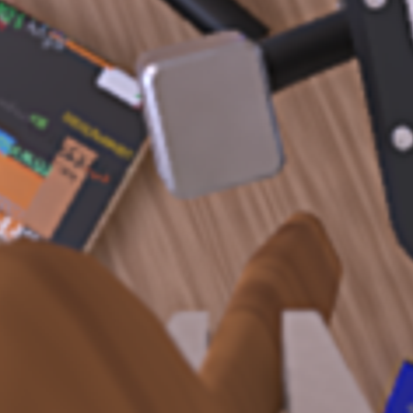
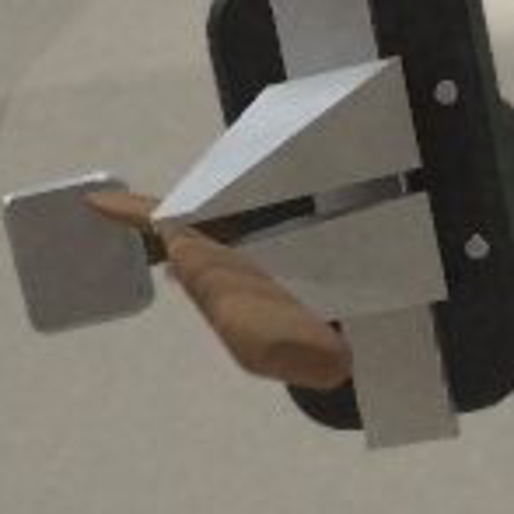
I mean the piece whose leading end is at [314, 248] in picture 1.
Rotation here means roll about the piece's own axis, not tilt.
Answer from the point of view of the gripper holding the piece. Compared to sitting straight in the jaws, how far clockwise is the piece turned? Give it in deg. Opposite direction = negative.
-26
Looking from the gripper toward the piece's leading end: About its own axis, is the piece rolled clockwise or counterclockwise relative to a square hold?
counterclockwise
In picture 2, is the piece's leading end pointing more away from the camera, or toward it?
toward
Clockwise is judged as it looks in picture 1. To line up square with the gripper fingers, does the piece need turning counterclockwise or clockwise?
clockwise
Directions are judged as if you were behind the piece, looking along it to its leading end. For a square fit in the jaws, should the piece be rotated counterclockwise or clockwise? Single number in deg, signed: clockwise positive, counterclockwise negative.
26
